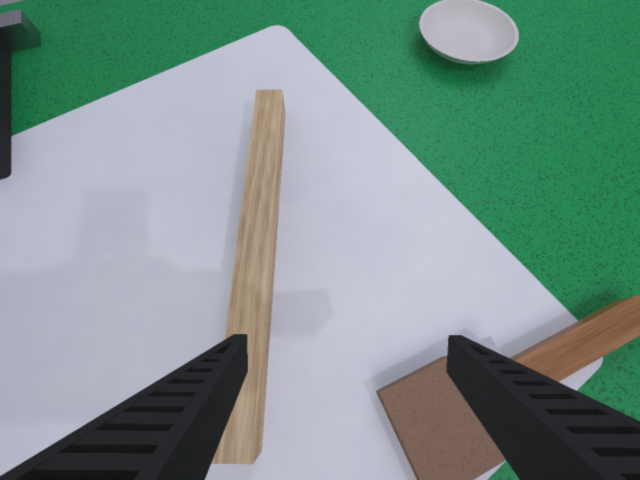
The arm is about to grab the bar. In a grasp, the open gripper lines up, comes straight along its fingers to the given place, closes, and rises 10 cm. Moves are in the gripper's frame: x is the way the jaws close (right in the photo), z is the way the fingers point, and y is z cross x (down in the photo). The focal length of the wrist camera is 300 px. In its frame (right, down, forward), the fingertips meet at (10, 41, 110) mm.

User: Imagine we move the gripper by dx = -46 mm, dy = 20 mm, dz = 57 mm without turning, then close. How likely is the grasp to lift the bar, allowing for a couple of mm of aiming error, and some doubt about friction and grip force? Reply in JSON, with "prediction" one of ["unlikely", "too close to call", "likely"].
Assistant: {"prediction": "likely"}

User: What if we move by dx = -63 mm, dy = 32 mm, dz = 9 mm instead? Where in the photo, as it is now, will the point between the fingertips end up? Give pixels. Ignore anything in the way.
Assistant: (191, 414)

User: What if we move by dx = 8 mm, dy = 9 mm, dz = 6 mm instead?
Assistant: (366, 366)

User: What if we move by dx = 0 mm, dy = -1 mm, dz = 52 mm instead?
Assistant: (339, 302)

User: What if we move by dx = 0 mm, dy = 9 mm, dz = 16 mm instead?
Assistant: (343, 354)
